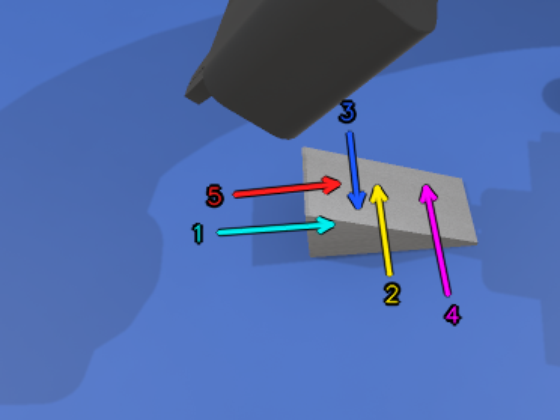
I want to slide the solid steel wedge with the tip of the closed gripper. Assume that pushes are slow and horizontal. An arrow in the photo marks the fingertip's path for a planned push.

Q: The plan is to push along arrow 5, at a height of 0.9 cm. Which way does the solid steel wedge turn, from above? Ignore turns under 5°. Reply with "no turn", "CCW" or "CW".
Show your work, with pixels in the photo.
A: The push goes from (235, 194) to (337, 184).
In the photo, it goes mostly right.
The center of mass is at (365, 205). Projected to the push's height, it's at (365, 211).
The push's line passes above the center of mass.
Pushing right, above the center of mass, turns it clockwise.
Answer: CW
